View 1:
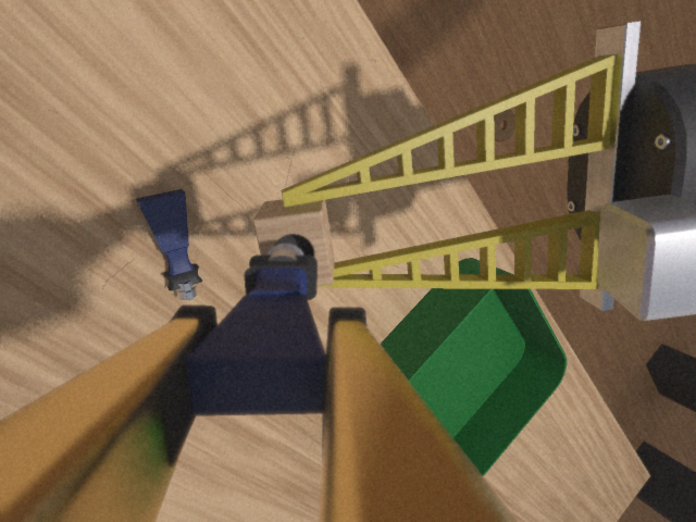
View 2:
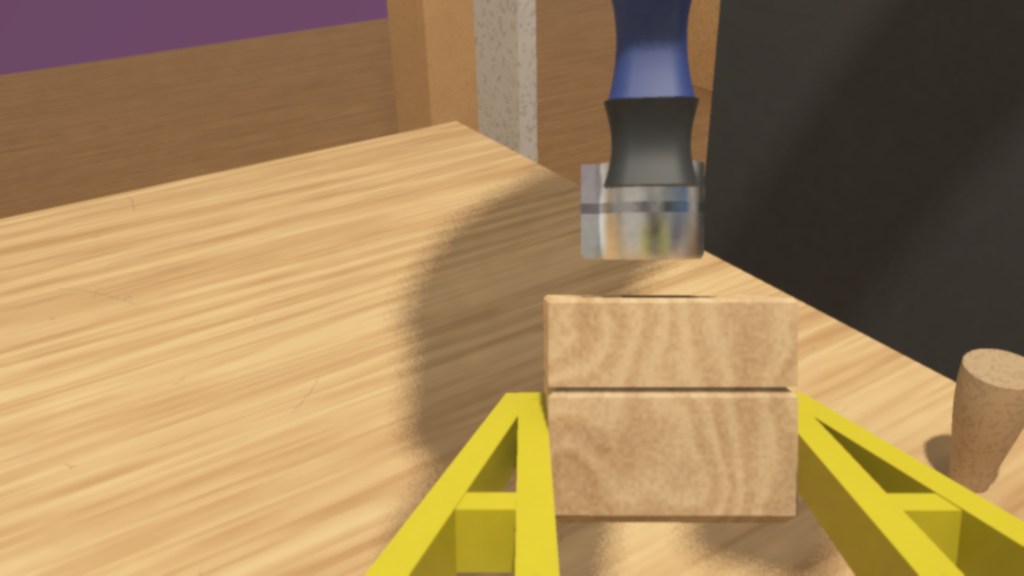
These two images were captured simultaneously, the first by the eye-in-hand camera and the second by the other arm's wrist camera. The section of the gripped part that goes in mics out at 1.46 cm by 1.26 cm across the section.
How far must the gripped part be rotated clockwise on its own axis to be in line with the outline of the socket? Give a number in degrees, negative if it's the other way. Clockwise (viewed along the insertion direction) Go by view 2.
-8

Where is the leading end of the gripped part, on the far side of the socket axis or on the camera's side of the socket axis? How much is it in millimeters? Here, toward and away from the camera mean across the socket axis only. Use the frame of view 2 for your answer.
2 mm to the far side

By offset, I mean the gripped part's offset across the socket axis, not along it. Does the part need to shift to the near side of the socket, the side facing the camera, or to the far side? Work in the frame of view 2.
near

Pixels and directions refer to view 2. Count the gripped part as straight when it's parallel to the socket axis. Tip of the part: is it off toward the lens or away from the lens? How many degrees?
Away from the lens, 2°

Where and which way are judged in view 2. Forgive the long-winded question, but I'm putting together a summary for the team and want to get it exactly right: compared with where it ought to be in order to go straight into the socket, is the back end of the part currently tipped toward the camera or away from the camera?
Toward
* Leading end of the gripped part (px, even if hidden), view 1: (285, 260)
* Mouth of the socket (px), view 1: (293, 253)
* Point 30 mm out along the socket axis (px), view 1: (282, 294)
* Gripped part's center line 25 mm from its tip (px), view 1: (278, 295)
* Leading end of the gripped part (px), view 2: (650, 258)
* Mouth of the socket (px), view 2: (656, 296)
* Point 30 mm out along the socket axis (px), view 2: (656, 42)
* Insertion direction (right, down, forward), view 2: [0.00, 1.00, 0.01]
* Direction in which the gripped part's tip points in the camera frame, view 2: [0.01, 1.00, 0.05]
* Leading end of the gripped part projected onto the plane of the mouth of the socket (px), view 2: (650, 296)
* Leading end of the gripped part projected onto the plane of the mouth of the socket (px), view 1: (287, 255)
